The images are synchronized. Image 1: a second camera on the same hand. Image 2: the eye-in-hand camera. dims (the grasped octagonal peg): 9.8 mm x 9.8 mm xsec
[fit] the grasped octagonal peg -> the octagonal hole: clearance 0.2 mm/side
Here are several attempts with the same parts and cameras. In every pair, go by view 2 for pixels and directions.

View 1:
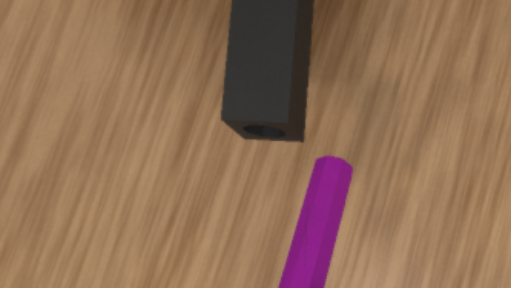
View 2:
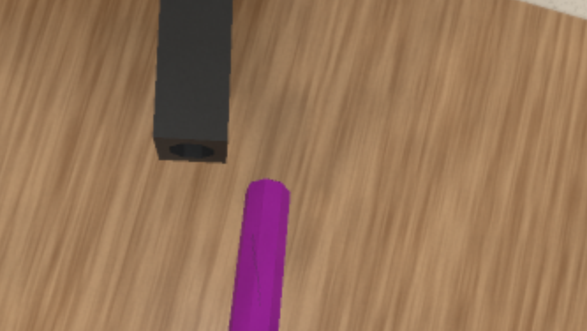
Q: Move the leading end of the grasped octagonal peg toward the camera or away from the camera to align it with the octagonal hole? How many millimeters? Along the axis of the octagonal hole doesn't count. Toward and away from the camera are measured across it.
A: 3.1 mm toward
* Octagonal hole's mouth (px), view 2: [191, 151]
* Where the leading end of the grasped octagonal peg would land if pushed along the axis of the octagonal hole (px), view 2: [269, 159]

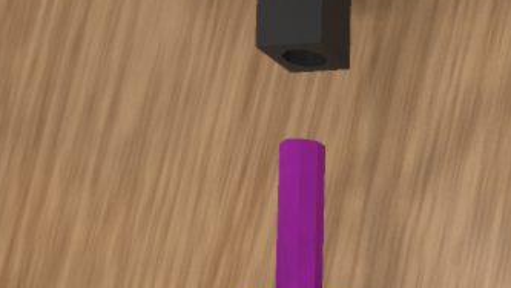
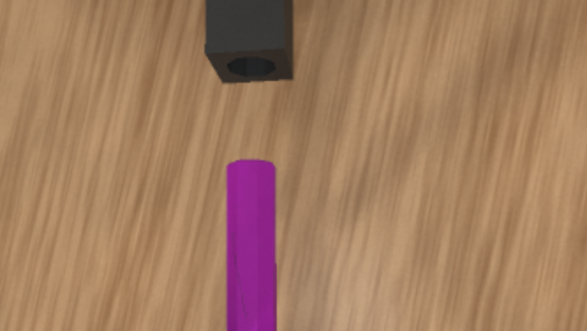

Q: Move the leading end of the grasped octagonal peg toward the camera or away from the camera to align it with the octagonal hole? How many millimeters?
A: 0.0 mm
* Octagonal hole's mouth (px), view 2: [251, 67]
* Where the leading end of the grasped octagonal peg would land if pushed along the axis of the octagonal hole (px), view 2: [251, 67]
